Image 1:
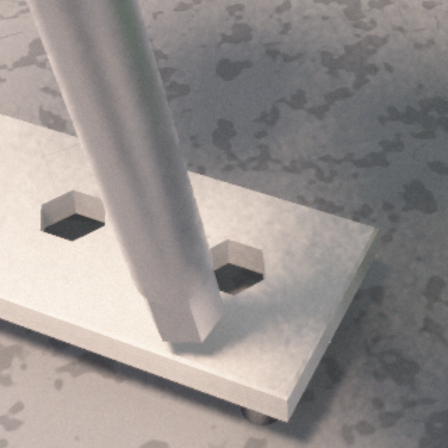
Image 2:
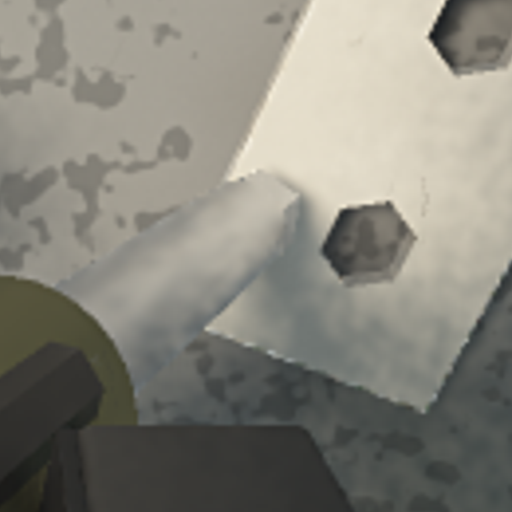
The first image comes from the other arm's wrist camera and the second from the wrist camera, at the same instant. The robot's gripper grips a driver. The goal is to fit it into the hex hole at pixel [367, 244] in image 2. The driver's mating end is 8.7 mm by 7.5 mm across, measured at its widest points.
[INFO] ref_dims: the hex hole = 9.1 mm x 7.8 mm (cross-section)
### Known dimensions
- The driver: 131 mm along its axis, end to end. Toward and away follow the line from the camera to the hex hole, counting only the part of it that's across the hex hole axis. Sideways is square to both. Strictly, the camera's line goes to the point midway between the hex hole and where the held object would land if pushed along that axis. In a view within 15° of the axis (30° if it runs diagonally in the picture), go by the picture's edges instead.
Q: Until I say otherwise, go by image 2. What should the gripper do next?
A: Tilt the driver's back end 11 deg right and 12 deg away from the camera, pivoting on its tip. Turn it 18 deg clockwise, as seen from its back end. Shift the driver 7.9 mm right and 8.8 mm away from the camera. Then slide it straight in.
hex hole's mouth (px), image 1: (231, 266)
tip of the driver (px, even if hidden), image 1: (186, 312)
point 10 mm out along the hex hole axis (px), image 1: (228, 203)
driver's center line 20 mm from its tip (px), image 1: (154, 216)
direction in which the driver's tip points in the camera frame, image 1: [0.14, 0.66, 0.74]
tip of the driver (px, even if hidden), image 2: (256, 214)
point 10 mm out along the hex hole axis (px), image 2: (384, 272)
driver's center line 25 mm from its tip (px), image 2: (202, 256)
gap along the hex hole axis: 4.2 mm
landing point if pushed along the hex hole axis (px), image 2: (252, 204)
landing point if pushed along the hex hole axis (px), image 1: (188, 339)
